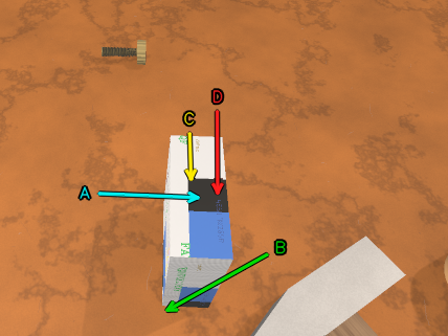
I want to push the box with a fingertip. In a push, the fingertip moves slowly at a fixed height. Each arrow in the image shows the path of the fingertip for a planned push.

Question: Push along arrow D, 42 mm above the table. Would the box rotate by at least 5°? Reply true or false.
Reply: true
